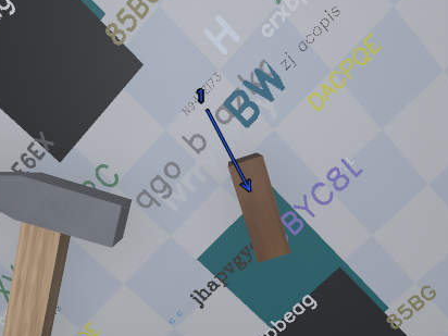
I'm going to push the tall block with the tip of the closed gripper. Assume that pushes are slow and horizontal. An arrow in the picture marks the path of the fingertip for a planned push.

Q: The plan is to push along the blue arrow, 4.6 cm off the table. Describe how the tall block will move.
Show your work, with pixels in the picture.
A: The push goes from (207, 110) to (249, 190).
In the picture, it goes mostly down.
The center of mass is at (257, 203).
The push's line passes through the center of mass.
Pushing down, through the center of mass, slides it with almost no turn.
Answer: It slides along with almost no turn.
